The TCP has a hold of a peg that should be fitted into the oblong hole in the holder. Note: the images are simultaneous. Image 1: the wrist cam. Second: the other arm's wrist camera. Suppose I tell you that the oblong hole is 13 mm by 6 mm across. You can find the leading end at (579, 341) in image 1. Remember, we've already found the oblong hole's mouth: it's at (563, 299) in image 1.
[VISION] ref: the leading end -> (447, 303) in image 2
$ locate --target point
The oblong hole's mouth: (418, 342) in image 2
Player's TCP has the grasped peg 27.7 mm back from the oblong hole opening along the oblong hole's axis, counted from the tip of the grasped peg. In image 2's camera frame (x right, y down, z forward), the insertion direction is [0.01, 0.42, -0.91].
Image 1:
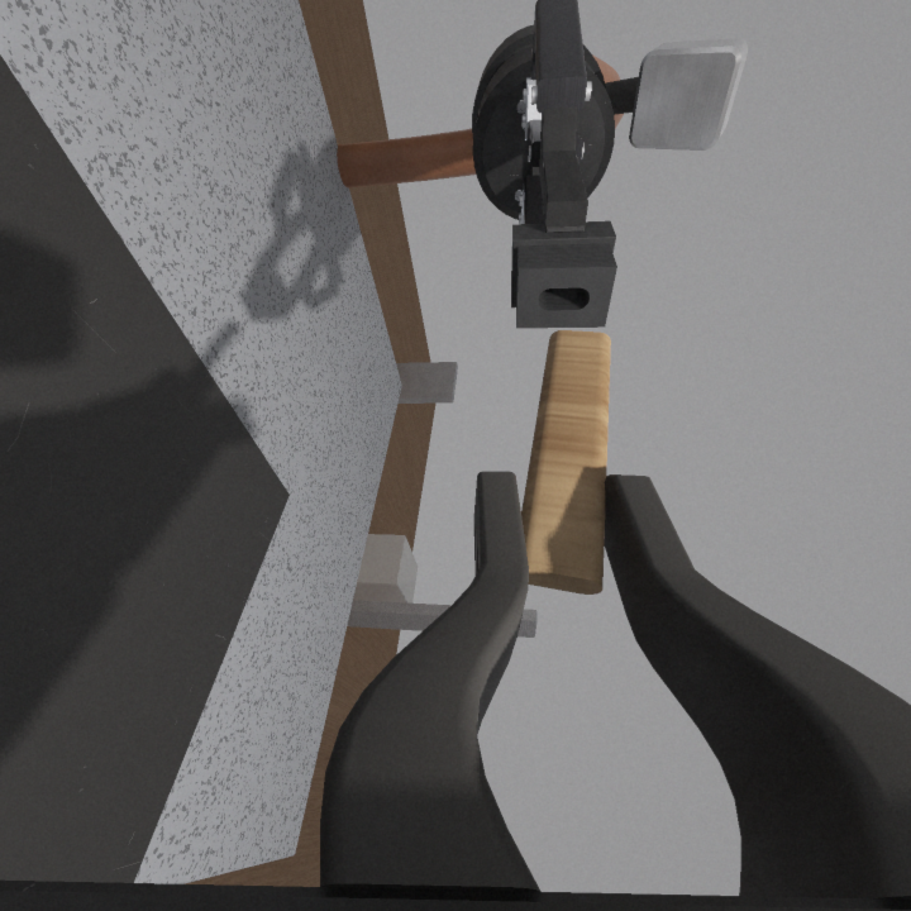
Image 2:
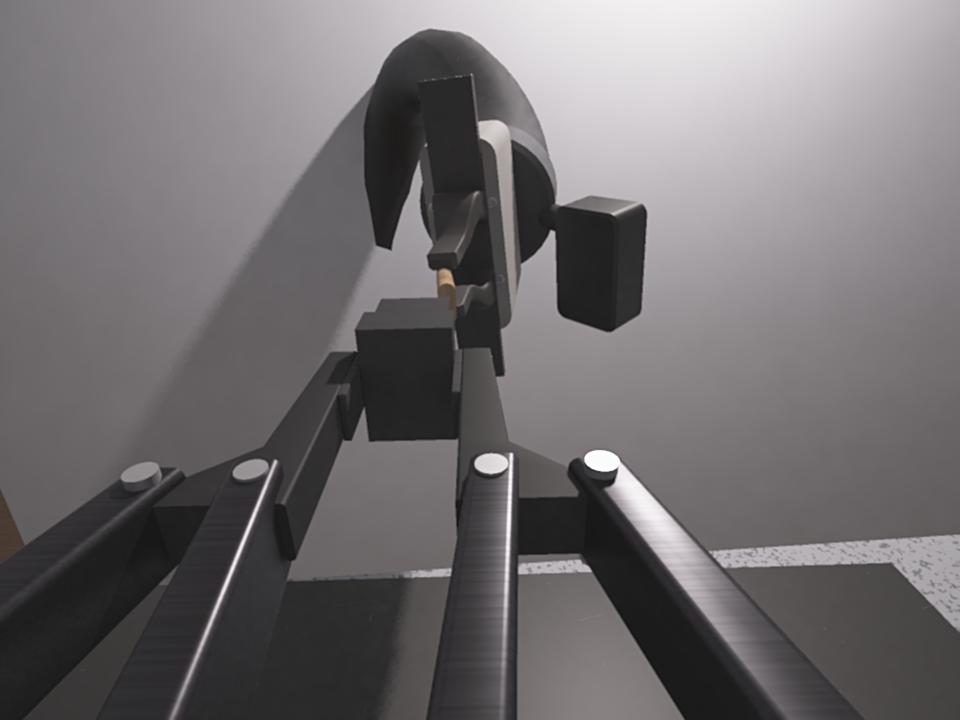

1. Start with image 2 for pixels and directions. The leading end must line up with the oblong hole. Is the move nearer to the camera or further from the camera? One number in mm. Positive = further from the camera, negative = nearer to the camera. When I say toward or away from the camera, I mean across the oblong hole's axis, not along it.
1.8

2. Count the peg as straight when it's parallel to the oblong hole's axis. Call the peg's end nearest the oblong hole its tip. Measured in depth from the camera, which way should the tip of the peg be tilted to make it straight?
Away from the camera

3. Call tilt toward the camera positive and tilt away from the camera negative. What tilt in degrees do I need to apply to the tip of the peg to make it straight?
-9°

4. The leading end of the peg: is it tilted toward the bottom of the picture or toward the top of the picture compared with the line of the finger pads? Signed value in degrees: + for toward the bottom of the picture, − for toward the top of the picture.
-12

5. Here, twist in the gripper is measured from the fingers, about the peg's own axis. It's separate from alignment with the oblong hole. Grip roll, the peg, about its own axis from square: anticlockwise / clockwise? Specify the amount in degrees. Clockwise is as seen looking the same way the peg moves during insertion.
7 degrees anticlockwise

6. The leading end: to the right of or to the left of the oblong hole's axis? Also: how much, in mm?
5.6 mm right

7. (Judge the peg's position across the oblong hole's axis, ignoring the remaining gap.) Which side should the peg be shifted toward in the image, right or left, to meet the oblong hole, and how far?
Left, 5.6 mm

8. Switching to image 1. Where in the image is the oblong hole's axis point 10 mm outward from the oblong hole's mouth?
(566, 320)

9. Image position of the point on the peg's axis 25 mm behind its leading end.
(570, 434)

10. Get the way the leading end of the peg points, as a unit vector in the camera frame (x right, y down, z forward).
[0.22, -0.78, 0.58]

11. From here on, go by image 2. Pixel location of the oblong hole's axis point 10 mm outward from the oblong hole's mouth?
(422, 328)

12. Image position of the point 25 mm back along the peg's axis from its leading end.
(445, 290)

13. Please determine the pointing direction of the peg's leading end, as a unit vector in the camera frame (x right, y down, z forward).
[0.09, 0.28, -0.96]

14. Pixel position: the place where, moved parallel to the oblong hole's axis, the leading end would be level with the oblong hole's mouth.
(442, 340)

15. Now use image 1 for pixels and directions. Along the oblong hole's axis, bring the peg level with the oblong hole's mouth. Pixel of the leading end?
(568, 277)
